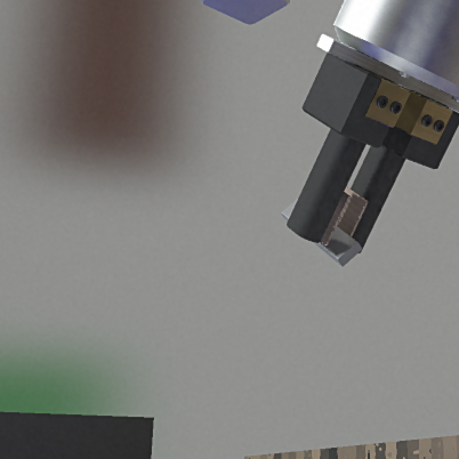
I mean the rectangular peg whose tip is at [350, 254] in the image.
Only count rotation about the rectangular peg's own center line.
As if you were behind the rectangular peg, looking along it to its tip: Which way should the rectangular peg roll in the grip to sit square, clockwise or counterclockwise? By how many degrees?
31° clockwise
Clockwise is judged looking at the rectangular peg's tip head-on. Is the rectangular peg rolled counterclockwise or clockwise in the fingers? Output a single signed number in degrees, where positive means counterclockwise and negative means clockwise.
-31
